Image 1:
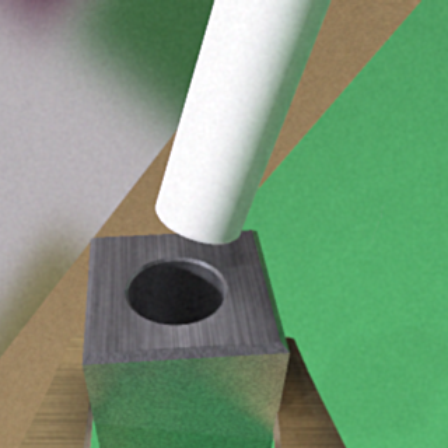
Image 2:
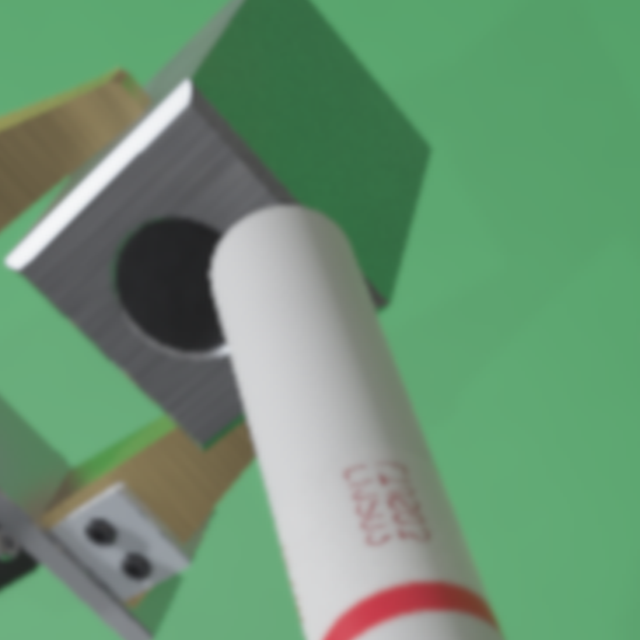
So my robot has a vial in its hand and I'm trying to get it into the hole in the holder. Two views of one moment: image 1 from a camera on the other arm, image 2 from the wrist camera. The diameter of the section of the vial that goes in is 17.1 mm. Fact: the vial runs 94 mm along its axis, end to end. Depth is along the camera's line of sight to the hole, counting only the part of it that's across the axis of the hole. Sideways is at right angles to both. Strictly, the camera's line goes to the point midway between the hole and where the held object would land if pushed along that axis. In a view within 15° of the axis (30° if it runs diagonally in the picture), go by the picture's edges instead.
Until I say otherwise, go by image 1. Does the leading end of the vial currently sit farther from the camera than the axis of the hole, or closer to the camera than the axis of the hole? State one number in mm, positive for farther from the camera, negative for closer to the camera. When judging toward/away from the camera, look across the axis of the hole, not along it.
14.0
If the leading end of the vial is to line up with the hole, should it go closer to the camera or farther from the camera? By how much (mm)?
closer, 14.0 mm
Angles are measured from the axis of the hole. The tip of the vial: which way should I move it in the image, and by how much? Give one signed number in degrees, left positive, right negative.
-17°
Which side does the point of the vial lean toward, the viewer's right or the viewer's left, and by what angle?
The viewer's left, 17°
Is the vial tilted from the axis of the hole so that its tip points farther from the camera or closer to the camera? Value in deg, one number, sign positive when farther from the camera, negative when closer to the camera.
-12
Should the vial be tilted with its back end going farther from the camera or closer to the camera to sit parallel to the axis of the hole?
closer
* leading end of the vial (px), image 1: (196, 224)
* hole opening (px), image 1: (176, 289)
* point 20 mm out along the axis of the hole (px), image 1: (174, 193)
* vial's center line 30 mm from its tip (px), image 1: (252, 61)
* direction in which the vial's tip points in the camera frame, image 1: [-0.29, 0.78, 0.56]
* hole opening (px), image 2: (184, 290)
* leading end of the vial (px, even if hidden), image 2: (282, 269)
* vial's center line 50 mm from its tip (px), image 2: (371, 540)
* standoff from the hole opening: 4.4 mm
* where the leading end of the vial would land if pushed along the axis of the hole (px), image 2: (288, 253)
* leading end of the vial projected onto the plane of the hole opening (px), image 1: (196, 242)
